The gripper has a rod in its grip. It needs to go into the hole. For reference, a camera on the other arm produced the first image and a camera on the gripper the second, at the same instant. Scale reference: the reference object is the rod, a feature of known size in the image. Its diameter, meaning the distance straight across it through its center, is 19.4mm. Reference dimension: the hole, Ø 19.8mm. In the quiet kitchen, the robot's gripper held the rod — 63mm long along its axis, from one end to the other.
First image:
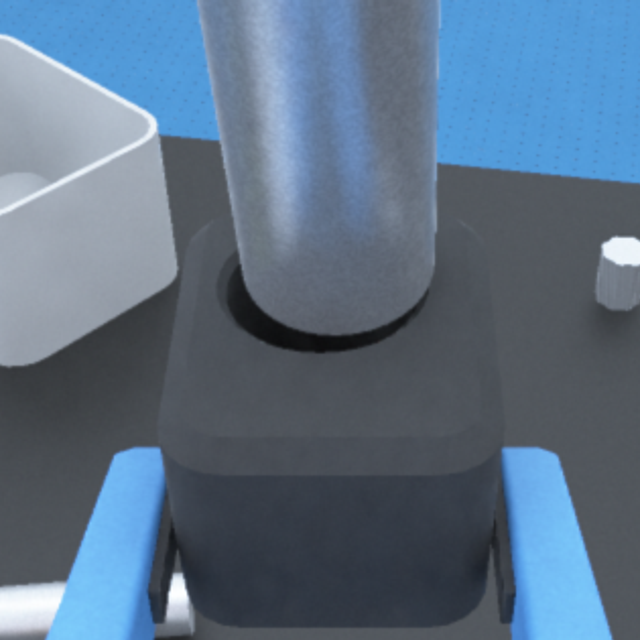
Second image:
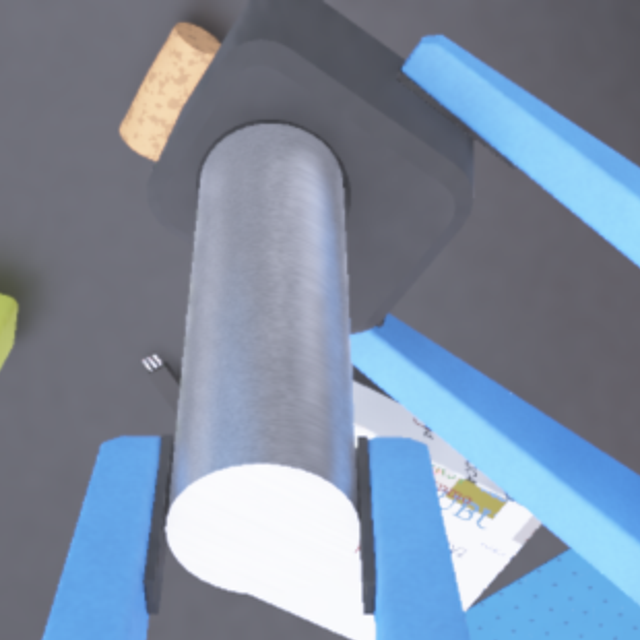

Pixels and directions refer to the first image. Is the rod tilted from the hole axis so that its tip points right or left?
right
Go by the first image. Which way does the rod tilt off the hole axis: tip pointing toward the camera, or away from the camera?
away
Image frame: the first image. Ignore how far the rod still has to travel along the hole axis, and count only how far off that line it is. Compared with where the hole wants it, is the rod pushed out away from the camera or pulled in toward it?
Pushed out
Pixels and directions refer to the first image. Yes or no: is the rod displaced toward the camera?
No
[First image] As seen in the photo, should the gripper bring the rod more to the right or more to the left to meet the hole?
It should bring it more to the left.
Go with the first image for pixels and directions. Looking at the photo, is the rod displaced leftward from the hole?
No
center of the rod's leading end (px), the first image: (338, 261)
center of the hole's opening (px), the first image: (322, 283)
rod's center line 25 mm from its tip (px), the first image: (323, 50)
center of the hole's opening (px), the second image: (273, 194)
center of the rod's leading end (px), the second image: (271, 188)
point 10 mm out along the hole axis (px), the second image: (263, 228)
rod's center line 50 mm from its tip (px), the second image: (265, 443)
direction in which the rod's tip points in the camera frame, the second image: [0.00, -0.72, 0.69]
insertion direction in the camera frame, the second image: [0.12, -0.64, 0.76]
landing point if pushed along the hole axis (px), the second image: (273, 182)
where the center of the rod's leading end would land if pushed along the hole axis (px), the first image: (338, 277)
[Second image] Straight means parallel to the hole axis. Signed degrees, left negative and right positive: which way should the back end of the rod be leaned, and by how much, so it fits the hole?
-8°
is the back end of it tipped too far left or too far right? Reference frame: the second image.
right
